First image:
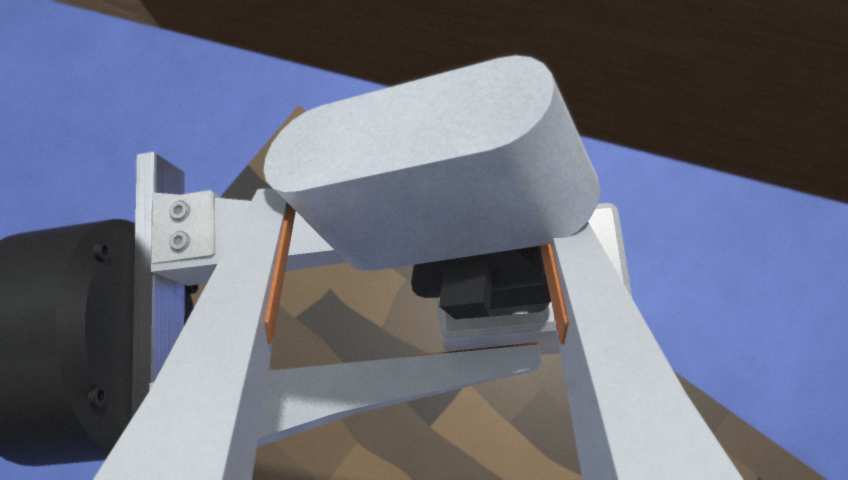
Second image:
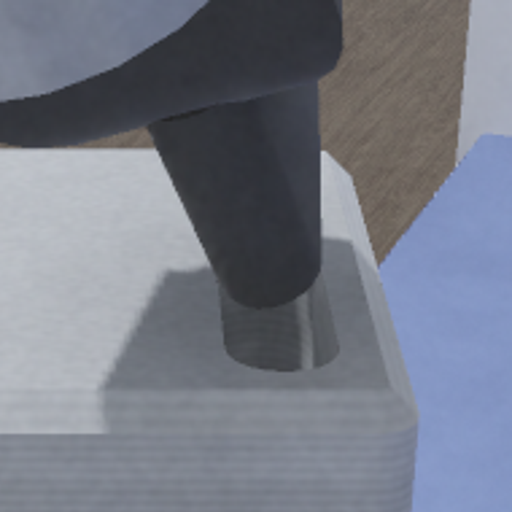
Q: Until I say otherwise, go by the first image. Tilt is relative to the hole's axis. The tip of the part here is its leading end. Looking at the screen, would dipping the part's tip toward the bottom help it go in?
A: No
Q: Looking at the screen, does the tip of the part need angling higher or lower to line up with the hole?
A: Higher
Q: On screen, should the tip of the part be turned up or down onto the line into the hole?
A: up
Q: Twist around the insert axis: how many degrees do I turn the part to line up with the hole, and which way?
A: 7°, counterclockwise
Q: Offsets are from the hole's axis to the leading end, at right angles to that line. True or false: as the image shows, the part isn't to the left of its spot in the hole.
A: True
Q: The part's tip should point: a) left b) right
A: a
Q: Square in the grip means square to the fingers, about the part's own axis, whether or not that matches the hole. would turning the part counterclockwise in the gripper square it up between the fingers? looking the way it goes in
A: yes
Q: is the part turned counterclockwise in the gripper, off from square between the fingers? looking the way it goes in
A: no
